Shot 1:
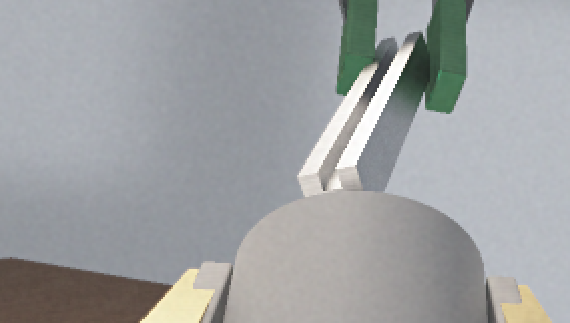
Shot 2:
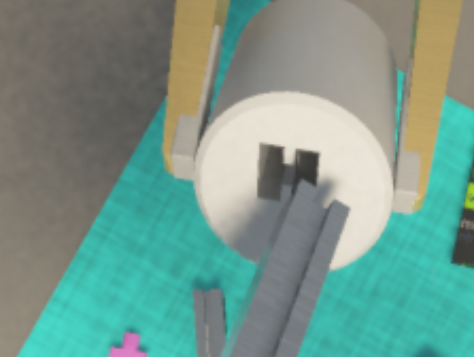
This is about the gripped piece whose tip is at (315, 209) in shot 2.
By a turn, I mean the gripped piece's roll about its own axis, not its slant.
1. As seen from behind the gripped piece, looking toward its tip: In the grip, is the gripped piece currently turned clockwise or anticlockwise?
Clockwise
